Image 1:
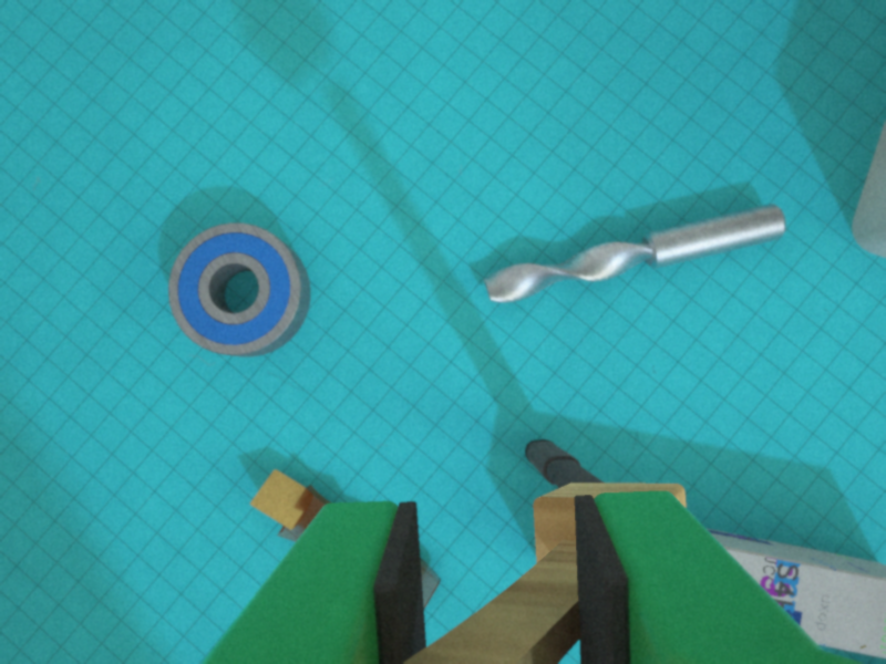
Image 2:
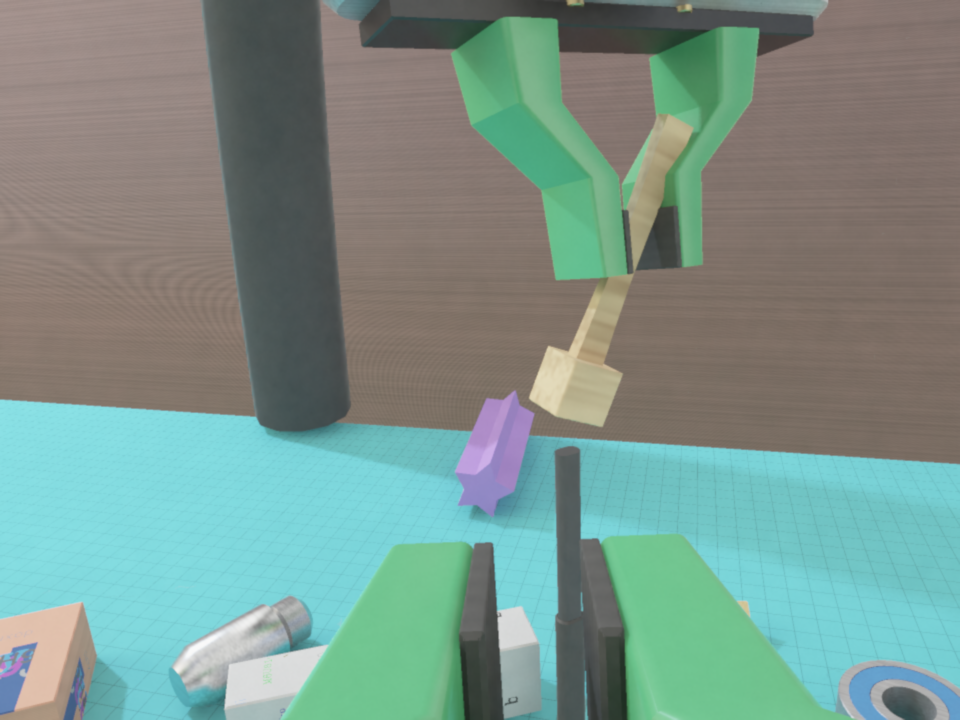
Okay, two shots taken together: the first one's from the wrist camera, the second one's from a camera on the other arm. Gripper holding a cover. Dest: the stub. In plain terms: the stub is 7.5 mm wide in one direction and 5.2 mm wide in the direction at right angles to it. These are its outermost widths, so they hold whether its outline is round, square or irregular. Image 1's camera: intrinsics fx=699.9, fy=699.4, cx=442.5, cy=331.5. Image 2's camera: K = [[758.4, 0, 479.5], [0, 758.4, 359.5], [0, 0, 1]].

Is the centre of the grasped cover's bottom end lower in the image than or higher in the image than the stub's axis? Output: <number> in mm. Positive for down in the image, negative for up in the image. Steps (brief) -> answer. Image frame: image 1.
Leading end at x=627, y=534, stub at x=611, y=512
Gap along the axis ≈ 11.3 mm
Pushed straight on, it lands at x=610, y=519
Its miss has a component of 6.7 px down in the image
Scale that way ≈ 6.25 px/mm
Offset = 6.7 / 6.25 = 1.1 mm
So: 1.1

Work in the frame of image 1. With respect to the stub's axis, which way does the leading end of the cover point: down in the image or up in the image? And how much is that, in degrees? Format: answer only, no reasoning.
0°
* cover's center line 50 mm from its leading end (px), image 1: x=503, y=647
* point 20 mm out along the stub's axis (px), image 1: x=643, y=540
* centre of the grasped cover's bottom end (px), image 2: x=565, y=412
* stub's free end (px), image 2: x=567, y=450
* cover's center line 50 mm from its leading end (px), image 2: x=629, y=242
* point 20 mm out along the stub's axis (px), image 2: x=566, y=384
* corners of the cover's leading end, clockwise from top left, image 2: x=527, y=398, x=573, y=409, x=603, y=427, x=556, y=416
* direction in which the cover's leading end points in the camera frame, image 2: [-0.33, 0.93, 0.14]
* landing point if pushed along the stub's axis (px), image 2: x=565, y=449

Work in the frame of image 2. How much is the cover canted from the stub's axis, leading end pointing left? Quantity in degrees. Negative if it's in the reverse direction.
21

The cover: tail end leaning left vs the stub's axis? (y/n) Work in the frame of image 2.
no

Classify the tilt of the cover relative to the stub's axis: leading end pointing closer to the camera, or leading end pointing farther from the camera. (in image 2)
closer

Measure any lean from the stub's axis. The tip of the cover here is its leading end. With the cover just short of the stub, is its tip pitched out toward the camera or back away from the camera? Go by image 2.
Out toward the camera
